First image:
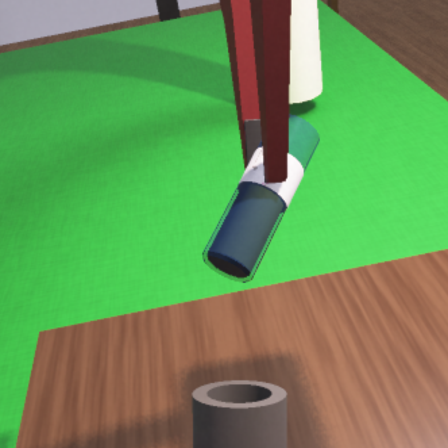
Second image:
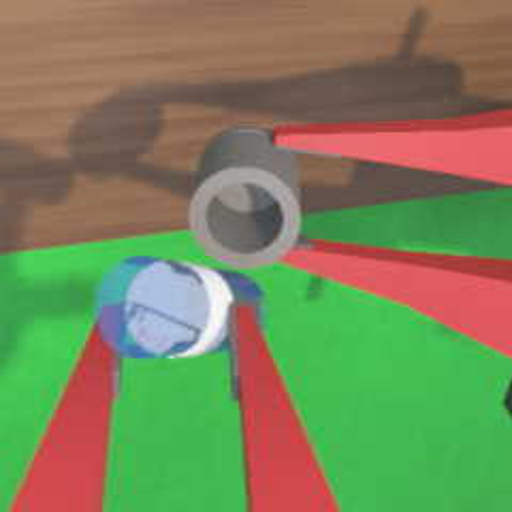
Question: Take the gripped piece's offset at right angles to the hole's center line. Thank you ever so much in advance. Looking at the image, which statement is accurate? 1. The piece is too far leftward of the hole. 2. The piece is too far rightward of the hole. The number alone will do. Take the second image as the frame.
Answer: 1
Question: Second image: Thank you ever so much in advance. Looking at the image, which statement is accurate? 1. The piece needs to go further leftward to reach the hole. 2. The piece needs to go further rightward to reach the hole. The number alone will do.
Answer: 2
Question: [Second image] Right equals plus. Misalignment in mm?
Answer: -1.2 mm
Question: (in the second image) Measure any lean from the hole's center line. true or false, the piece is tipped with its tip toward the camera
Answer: false
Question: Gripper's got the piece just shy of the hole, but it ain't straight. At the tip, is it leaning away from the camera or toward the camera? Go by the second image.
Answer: Away
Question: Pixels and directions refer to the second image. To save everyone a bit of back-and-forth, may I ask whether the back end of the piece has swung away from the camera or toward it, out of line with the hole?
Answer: Toward
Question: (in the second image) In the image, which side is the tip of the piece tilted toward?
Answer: Right
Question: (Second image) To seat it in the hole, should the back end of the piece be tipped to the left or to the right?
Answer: right
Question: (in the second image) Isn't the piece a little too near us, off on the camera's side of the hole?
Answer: No
